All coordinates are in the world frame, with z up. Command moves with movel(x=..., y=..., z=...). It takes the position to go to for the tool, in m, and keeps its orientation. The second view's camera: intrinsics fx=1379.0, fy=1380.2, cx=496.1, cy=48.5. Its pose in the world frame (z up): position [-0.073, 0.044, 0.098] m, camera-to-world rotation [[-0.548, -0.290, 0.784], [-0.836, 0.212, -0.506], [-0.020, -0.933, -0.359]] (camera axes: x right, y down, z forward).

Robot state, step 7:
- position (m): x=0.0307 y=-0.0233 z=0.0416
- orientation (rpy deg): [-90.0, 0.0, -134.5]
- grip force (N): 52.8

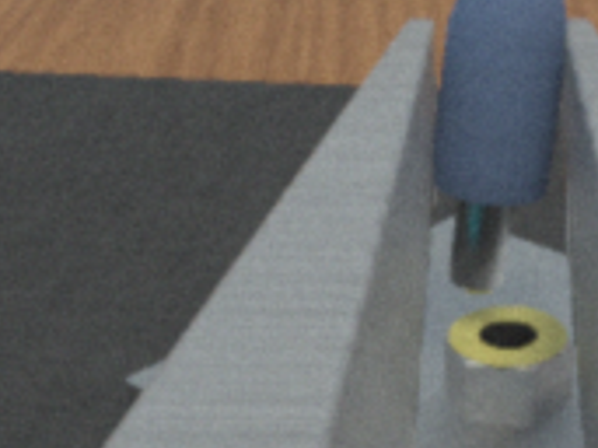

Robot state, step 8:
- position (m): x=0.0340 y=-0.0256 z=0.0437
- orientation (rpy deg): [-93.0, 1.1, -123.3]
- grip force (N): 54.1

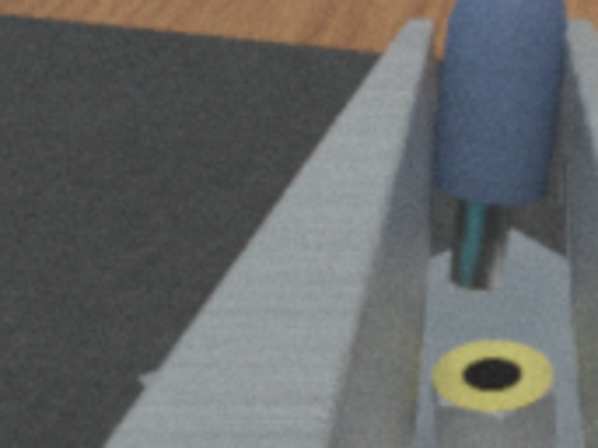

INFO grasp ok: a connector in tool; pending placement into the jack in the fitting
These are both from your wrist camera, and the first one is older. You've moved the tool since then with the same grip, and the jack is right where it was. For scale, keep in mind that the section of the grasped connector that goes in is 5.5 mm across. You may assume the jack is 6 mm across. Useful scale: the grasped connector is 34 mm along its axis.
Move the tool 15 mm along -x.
movel(x=0.0190, y=-0.0256, z=0.0437)

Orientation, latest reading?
[-93.0, 1.1, -123.3]
